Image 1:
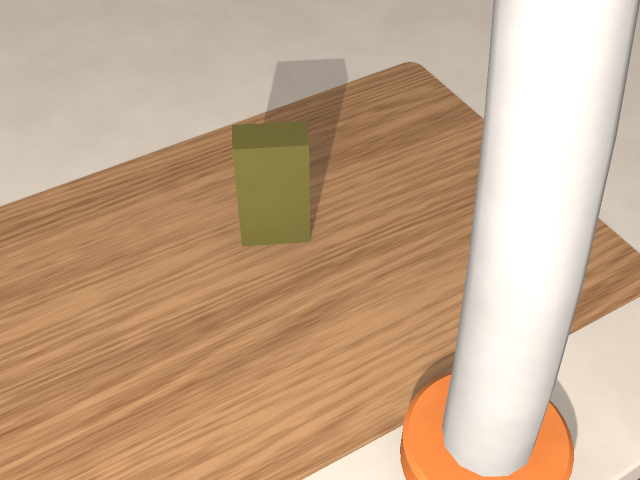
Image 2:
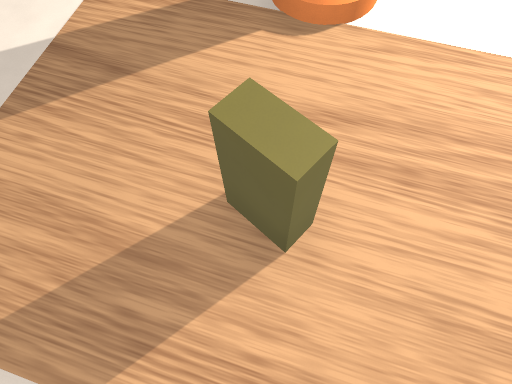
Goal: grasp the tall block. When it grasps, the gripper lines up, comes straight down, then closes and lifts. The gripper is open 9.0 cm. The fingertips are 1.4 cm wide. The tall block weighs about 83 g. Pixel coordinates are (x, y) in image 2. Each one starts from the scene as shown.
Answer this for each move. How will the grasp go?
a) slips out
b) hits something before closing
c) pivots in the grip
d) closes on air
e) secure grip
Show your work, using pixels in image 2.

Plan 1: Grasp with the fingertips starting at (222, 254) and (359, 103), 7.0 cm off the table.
Way in: clear.
The fingers overlap it by 1.5 cm from their tips.
Width at the pads: 2.4 cm
Once gripped, the pads press on it head-on.
Weight: about 83 g
Center of mass: (270, 178), 1.7 cm horizontally from the middle of where it's gripped
The pads can hold that.
Answer: e

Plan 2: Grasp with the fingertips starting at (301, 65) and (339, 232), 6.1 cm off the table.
Way in: clear.
The fingers overlap it by 2.4 cm from their tips.
They meet a corner or a slope.
That's too steep for friction to hold.
Answer: a
